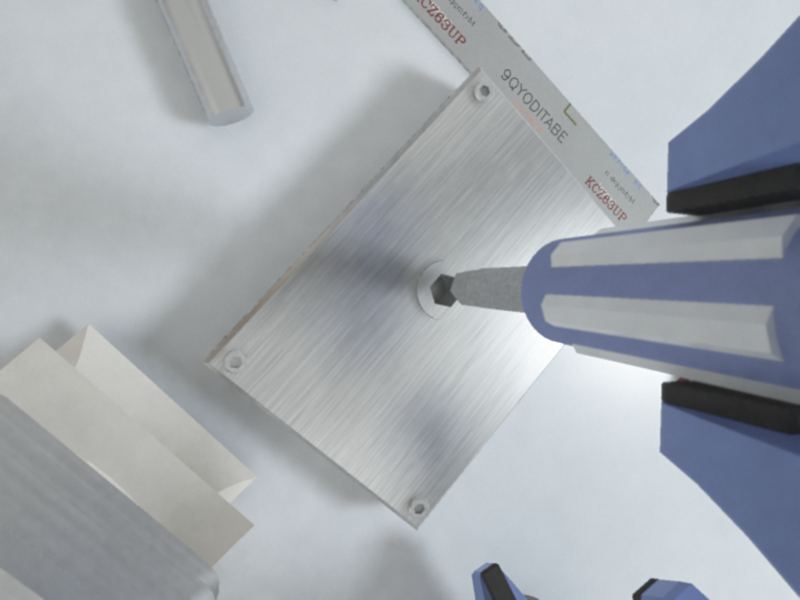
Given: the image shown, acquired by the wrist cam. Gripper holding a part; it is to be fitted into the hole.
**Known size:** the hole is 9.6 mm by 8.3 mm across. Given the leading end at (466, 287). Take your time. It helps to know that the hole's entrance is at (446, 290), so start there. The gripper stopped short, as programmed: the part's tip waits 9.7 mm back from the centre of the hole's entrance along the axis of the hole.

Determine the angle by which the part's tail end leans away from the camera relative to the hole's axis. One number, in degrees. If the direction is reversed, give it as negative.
2

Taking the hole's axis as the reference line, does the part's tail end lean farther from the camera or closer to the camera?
Farther

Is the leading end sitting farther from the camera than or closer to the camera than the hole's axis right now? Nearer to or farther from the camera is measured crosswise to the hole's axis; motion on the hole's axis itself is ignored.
Farther

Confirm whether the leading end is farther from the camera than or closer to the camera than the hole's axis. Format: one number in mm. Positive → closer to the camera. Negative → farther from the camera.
-1.5

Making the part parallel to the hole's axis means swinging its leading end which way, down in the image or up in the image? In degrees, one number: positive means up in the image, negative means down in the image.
1

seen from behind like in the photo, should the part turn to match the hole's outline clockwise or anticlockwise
clockwise

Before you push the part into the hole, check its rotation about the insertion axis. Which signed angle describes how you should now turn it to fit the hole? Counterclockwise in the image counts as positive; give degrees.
-23°
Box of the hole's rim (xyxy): [430, 274, 461, 306]
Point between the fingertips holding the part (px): (678, 297)
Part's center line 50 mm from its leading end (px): (609, 292)
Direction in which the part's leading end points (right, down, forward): [-0.30, -0.04, 0.95]
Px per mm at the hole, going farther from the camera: 3.5
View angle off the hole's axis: 21°
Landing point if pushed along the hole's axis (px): (451, 286)
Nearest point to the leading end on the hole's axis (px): (460, 292)
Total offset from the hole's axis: 2.0 mm
